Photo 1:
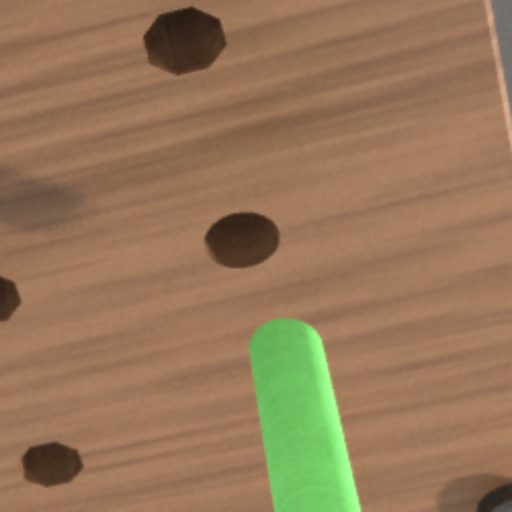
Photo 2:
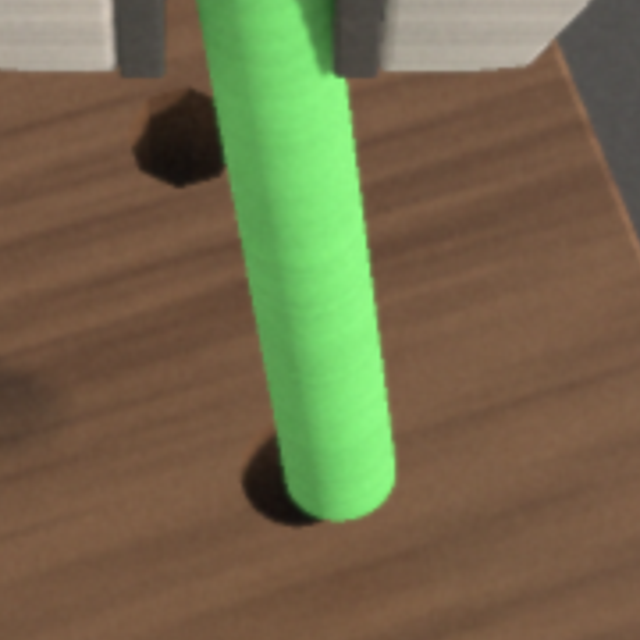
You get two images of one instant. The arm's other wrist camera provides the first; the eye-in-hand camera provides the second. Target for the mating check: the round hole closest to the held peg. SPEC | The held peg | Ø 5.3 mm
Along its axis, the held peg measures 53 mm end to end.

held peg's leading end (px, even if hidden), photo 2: (341, 478)
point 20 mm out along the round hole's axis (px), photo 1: (297, 457)
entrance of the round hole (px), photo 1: (241, 240)
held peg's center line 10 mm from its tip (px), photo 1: (302, 434)
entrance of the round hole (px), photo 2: (296, 472)
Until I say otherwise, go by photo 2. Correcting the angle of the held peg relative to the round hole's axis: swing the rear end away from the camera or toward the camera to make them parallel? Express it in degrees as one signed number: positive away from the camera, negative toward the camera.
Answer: -11
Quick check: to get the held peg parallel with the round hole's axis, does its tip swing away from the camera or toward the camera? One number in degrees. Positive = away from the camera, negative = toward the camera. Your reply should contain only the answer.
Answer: +11
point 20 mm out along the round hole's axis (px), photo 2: (303, 327)
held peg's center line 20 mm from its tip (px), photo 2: (304, 241)
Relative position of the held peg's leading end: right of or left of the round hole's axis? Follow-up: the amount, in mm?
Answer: right, 2.2 mm
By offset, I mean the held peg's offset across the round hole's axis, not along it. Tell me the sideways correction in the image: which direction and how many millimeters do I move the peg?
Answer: Left, 2.2 mm
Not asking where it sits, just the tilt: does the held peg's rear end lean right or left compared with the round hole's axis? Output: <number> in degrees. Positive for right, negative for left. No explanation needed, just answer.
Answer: -7
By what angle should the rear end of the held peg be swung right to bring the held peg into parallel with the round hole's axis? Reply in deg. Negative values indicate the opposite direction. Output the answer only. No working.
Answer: +7
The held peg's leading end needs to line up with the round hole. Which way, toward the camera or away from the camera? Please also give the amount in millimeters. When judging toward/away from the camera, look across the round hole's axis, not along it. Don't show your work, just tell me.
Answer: away, 2.7 mm
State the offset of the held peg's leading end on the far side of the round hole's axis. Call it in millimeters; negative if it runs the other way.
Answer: -2.7
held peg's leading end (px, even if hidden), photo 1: (284, 344)
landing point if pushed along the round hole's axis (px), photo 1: (264, 268)
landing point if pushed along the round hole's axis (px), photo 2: (337, 526)
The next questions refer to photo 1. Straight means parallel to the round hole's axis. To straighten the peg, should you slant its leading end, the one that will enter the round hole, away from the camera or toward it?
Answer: toward
